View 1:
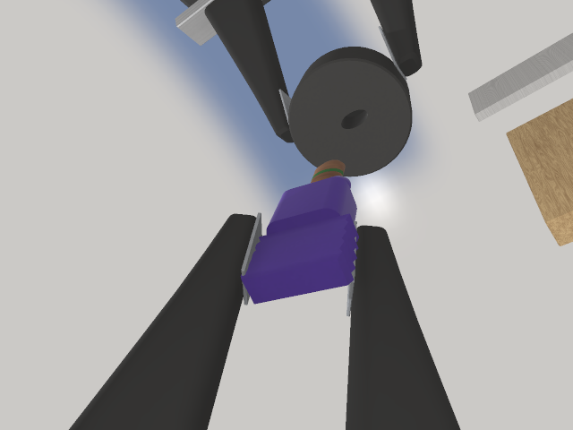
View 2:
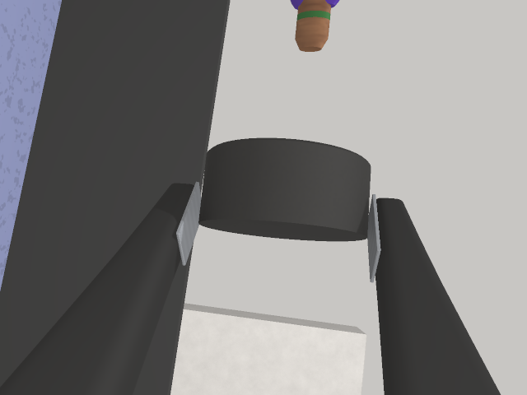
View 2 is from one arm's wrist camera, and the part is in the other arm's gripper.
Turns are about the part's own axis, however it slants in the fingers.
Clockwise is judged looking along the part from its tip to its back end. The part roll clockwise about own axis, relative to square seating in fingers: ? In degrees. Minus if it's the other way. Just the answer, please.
24.2
